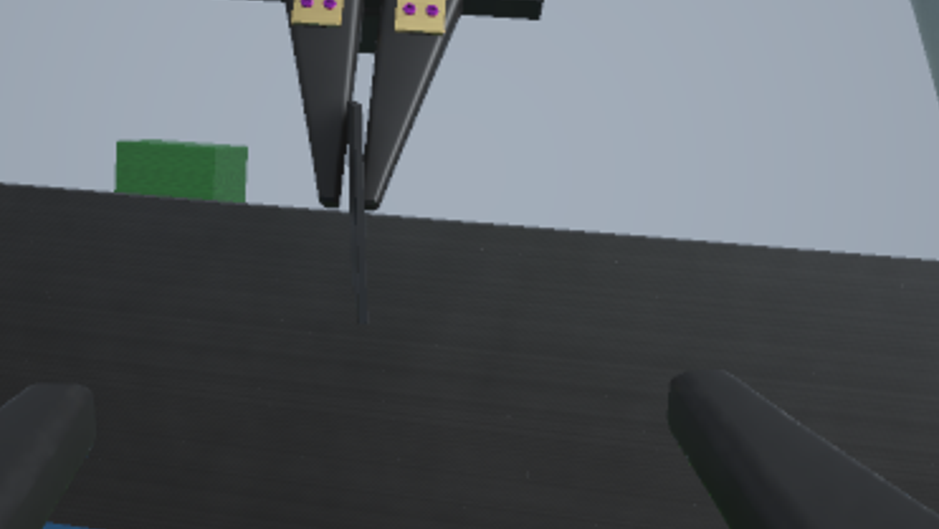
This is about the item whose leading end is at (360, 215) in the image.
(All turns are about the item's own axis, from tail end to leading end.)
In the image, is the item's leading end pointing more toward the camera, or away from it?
Toward

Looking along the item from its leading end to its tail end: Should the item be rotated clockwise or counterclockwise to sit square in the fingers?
Clockwise

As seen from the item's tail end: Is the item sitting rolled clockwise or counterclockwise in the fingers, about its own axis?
Clockwise
